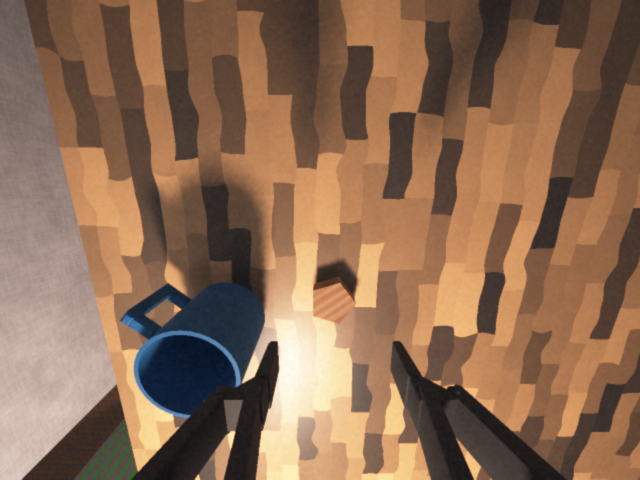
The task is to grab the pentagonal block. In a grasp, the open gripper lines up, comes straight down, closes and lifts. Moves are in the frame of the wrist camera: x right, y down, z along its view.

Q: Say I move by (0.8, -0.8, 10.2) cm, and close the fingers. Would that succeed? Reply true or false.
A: true

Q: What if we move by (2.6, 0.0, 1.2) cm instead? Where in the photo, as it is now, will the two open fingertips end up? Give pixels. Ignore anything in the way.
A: (317, 347) and (422, 347)

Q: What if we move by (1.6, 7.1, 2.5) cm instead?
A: (305, 432) and (402, 432)

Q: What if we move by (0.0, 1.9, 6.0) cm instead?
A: (290, 344) and (371, 344)

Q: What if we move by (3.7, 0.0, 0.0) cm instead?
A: (335, 355) and (447, 355)

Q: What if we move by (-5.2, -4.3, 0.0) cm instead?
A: (200, 290) and (312, 290)

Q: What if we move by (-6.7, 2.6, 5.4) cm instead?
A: (213, 354) and (296, 354)

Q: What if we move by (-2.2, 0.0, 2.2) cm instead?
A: (254, 341) and (353, 341)

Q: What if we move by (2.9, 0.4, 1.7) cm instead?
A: (322, 350) and (424, 349)
